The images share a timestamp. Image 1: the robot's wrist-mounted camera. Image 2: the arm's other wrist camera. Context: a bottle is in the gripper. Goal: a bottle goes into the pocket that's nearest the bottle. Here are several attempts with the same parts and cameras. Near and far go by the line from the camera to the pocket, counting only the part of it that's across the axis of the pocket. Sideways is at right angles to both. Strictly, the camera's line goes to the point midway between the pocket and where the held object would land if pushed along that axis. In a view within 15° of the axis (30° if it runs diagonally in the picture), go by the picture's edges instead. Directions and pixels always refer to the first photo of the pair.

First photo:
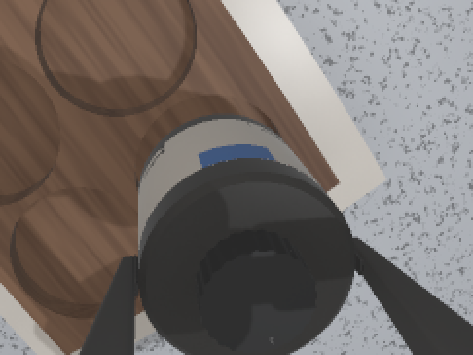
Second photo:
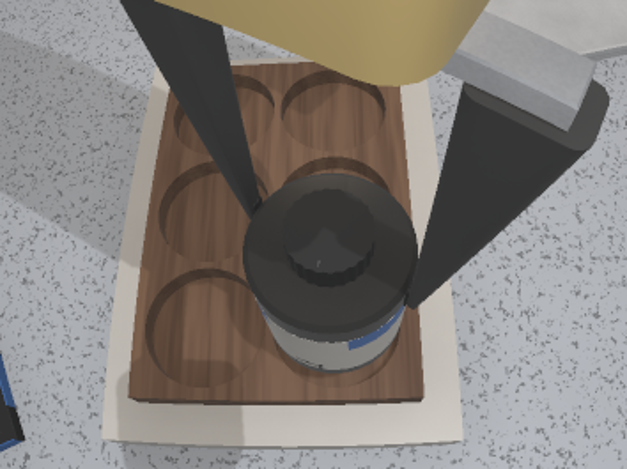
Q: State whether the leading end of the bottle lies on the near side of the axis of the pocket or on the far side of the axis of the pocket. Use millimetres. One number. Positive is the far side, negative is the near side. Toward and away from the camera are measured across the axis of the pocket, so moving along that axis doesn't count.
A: 0.0
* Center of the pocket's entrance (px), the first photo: [212, 170]
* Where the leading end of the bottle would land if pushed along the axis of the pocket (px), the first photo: [212, 170]

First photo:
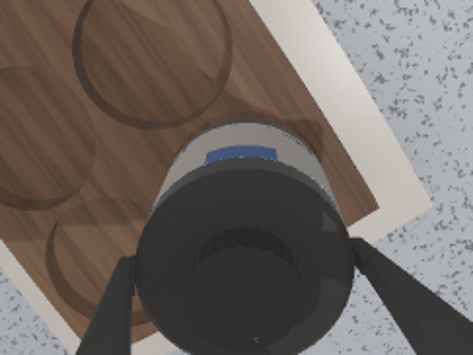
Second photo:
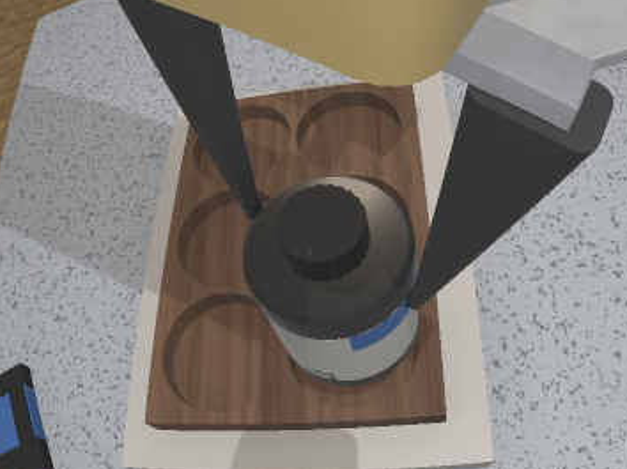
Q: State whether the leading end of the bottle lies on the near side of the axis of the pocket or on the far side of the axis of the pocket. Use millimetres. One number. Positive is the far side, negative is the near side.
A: -3.2
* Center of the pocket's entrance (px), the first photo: [246, 188]
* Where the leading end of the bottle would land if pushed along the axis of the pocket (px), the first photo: [246, 180]

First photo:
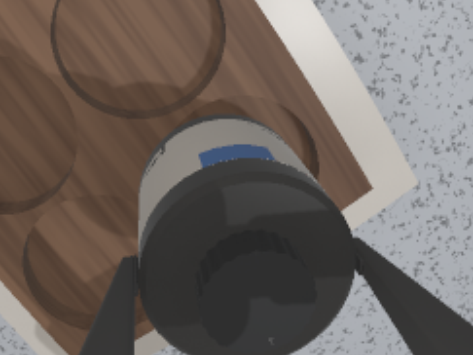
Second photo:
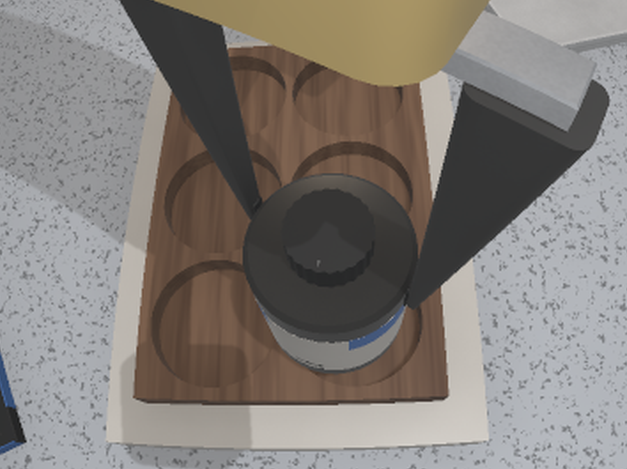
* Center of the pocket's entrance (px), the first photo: [239, 176]
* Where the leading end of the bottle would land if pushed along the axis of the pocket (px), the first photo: [217, 183]

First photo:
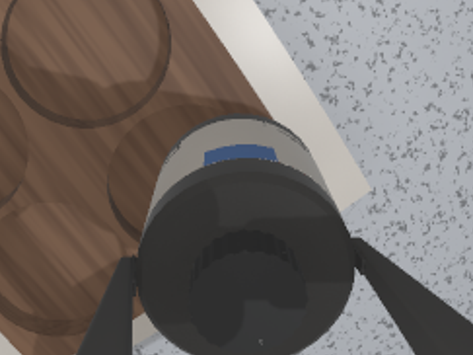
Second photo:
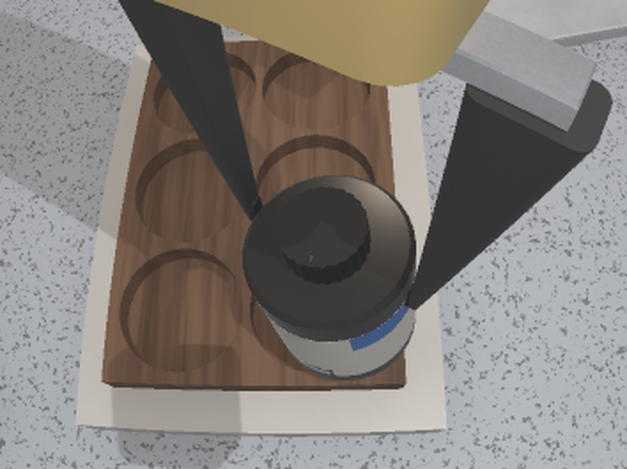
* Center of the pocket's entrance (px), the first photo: [188, 183]
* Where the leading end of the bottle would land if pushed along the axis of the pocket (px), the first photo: [232, 179]

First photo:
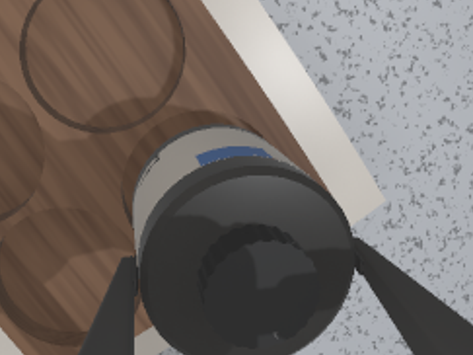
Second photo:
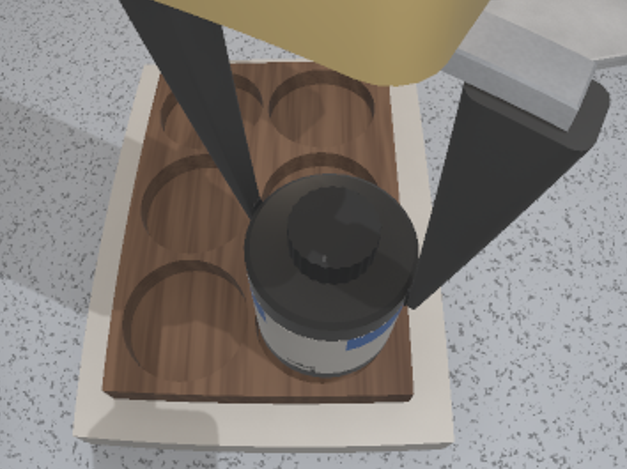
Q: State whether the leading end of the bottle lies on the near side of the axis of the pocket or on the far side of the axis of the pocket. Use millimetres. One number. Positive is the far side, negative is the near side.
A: 2.1
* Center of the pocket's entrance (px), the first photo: [202, 190]
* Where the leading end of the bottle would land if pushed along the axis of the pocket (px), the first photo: [209, 193]
